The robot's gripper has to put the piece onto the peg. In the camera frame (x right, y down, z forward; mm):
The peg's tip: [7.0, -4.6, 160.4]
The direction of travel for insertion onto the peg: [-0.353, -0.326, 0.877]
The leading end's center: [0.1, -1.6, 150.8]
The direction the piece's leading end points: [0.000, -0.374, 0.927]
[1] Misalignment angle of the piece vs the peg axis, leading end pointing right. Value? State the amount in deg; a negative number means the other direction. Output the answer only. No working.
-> 21

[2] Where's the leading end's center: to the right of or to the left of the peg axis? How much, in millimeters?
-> Left, 10.0 mm

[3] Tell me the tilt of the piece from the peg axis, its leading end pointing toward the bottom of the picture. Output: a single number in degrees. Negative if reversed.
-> -2
